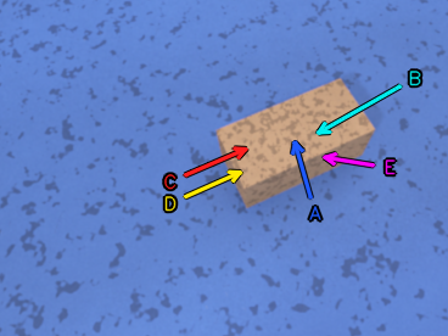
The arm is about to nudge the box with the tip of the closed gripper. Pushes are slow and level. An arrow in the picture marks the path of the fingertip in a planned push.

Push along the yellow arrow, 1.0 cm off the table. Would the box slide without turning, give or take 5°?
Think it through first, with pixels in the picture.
The push goes from (185, 196) to (240, 172).
In the picture, it goes mostly right.
The center of mass is at (293, 143). Projected to the push's height, it's at (292, 149).
The push's line passes through the center of mass.
Pushing right, through the center of mass, slides it with almost no turn.
Answer: Yes.
